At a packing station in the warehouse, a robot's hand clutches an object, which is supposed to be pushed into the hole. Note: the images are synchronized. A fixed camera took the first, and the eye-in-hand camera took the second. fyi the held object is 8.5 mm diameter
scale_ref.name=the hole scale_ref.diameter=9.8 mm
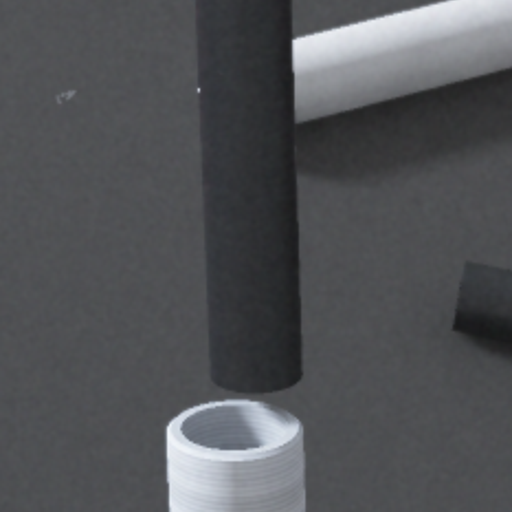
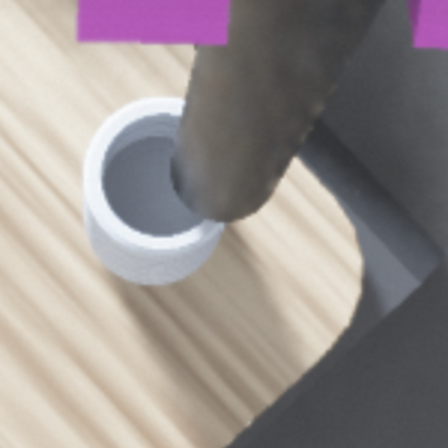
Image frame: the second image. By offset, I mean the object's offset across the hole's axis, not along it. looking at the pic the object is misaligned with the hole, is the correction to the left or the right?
to the left
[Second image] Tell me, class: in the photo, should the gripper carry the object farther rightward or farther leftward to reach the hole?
It should carry it farther leftward.
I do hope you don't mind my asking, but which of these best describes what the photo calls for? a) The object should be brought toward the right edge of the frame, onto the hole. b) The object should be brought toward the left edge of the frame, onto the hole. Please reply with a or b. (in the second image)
b
